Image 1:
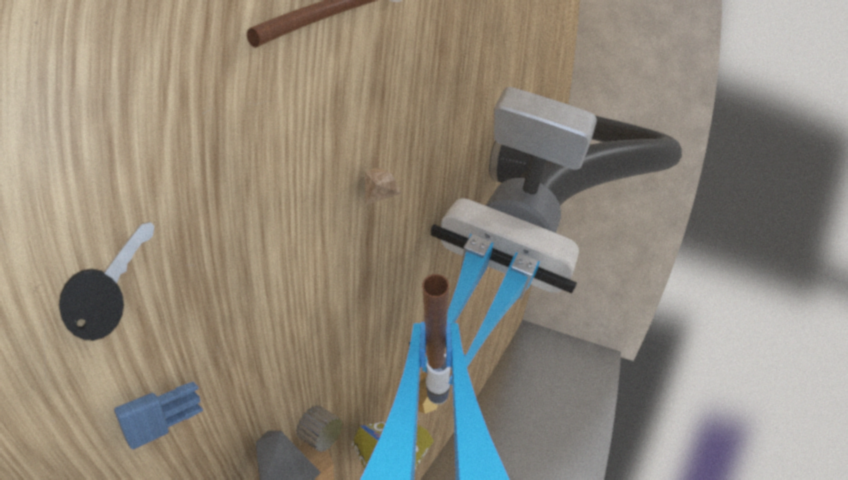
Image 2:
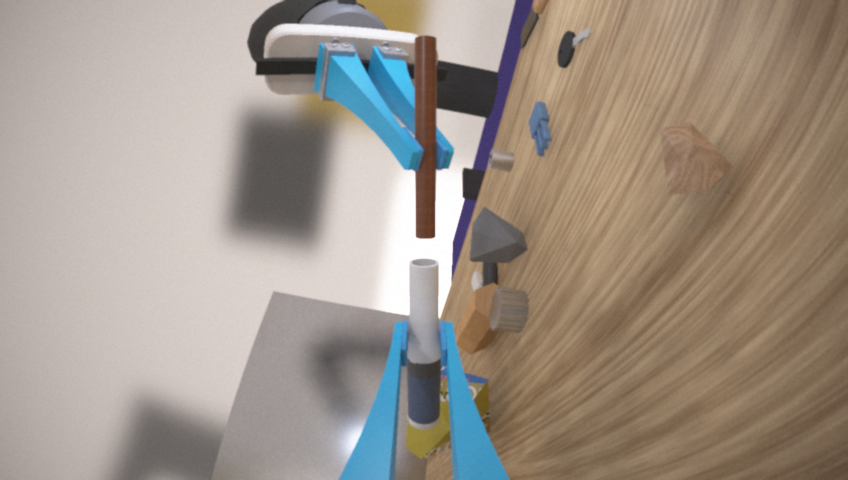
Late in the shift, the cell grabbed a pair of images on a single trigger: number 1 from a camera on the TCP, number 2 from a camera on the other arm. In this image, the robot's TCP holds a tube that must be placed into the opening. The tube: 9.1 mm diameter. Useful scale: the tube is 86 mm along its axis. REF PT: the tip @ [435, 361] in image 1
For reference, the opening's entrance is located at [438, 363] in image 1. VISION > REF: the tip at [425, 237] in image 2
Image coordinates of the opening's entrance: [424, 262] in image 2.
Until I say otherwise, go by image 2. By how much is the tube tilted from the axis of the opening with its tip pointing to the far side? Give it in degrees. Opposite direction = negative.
0
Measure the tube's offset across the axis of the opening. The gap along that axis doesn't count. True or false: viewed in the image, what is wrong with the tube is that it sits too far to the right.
True
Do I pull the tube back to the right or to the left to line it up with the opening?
left
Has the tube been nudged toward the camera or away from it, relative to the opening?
Away from it
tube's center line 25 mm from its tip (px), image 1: [435, 346]
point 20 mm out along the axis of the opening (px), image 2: [424, 217]
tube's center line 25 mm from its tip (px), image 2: [425, 179]
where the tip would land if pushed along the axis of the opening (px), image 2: [425, 260]
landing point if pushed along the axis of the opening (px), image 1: [435, 366]
